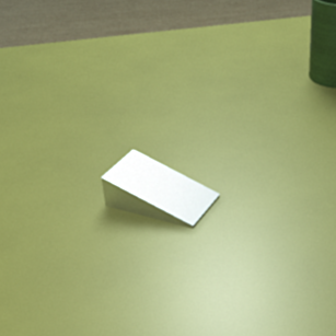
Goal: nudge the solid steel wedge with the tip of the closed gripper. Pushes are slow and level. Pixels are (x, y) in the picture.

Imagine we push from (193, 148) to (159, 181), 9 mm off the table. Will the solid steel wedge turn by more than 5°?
No
